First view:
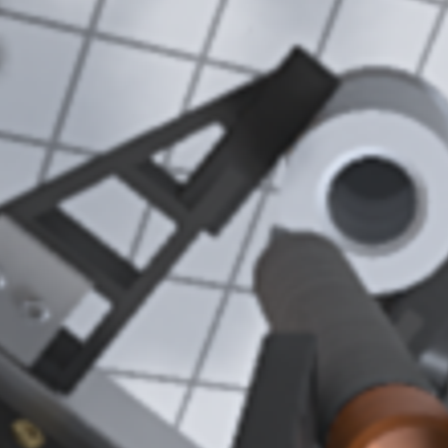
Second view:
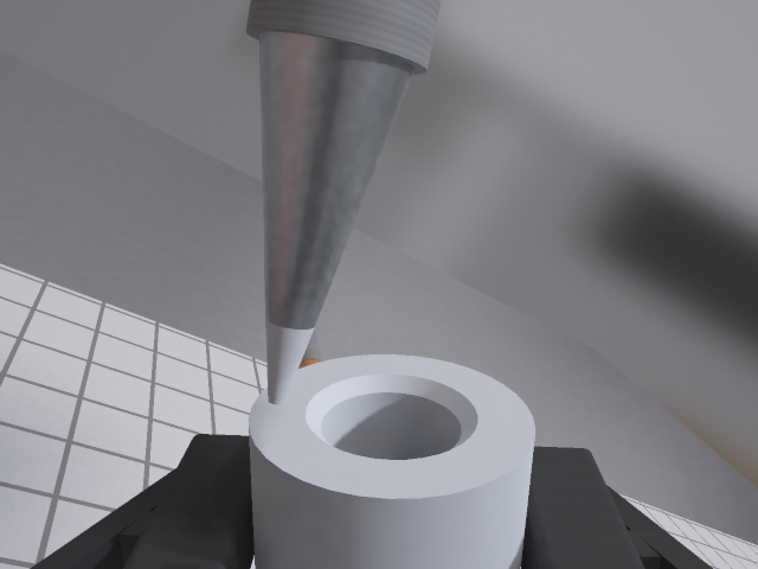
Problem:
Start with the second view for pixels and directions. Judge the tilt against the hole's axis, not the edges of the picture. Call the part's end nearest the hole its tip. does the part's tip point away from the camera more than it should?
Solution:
no
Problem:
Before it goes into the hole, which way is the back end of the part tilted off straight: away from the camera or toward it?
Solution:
The back end is tilted 5° away from the camera.
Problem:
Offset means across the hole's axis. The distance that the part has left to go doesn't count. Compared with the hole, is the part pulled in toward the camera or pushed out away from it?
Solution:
Pulled in
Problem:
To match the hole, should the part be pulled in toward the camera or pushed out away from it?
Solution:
Pushed out
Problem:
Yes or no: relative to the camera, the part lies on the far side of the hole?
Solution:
No
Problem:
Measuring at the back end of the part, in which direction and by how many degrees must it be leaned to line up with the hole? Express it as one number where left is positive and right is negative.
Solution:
+10°
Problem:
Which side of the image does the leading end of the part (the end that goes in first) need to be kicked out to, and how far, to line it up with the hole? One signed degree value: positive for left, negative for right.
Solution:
-10°
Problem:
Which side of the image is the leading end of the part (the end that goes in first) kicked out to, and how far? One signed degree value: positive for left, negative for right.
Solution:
10°
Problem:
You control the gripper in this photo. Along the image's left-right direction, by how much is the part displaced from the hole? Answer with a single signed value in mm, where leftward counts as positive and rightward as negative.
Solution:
+10 mm
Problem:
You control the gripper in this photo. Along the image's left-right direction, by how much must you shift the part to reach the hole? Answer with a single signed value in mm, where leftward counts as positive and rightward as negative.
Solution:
-10 mm
